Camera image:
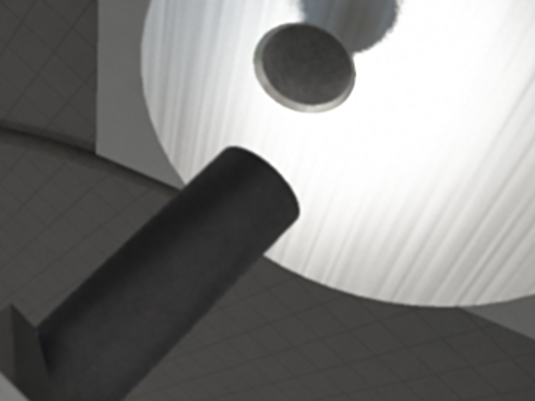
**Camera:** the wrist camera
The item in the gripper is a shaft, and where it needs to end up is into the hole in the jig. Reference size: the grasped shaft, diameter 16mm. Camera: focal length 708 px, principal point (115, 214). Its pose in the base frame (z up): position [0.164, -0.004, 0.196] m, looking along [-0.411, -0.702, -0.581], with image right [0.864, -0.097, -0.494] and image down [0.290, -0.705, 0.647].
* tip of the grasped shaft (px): (258, 185)
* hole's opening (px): (303, 70)
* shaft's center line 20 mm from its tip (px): (171, 271)
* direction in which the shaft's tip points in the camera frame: [0.70, -0.65, 0.28]
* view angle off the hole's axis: 37 degrees
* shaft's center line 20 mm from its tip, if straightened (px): (205, 274)
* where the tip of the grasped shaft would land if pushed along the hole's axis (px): (313, 96)
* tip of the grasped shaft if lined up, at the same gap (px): (246, 158)
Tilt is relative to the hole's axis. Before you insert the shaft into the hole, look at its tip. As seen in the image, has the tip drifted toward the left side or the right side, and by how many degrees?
The right side, 12 degrees
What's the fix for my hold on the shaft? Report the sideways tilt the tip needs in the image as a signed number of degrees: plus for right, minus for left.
-12°
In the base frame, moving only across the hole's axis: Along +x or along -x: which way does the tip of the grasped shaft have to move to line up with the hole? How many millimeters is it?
-x, 2.2 mm
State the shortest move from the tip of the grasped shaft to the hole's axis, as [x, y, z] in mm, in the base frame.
[-2.2, 4.8, 0.0]
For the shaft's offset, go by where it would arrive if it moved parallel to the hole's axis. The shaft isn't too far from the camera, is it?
Yes, it is.
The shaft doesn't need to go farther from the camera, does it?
No, it doesn't.
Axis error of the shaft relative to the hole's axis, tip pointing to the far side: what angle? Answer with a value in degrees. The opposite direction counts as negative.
-17
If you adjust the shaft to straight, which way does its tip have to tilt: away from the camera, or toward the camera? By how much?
Away from the camera, 17 degrees
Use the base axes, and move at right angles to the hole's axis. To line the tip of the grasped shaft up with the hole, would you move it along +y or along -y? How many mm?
+y, 4.8 mm
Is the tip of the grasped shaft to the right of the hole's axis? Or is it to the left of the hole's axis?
right
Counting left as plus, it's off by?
-3.8 mm
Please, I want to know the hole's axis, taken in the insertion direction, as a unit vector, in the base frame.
[0.00, 0.00, -1.00]
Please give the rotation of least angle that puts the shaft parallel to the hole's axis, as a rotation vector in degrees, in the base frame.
[-11, 18, 0]
